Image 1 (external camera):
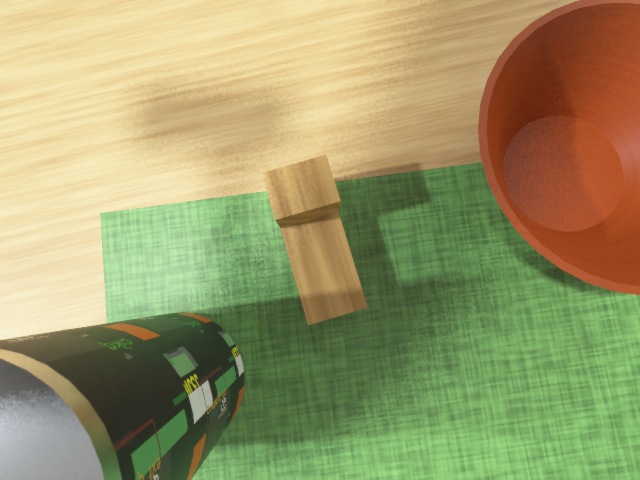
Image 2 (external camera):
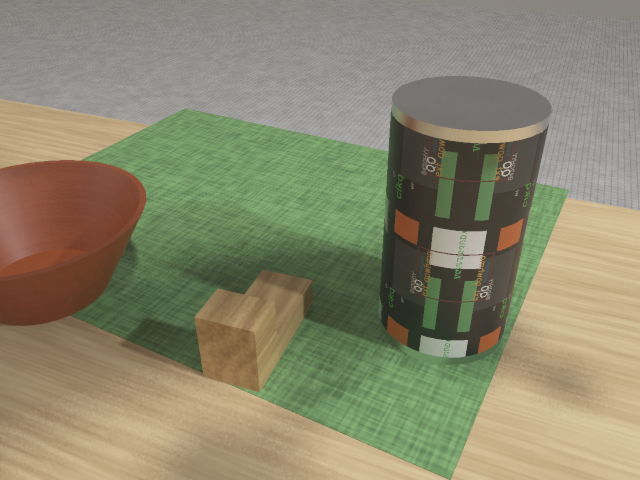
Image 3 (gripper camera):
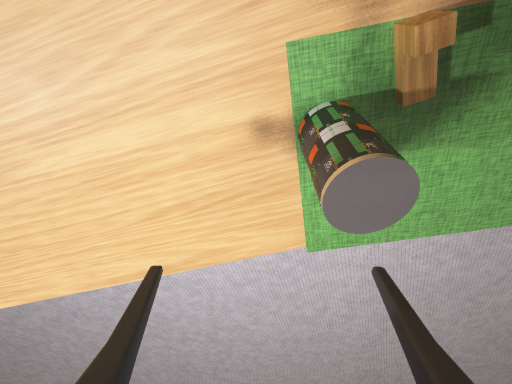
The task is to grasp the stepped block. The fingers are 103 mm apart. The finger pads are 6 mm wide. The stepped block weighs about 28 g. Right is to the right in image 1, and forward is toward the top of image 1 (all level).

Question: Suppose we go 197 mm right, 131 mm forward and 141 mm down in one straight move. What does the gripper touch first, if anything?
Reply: Nothing
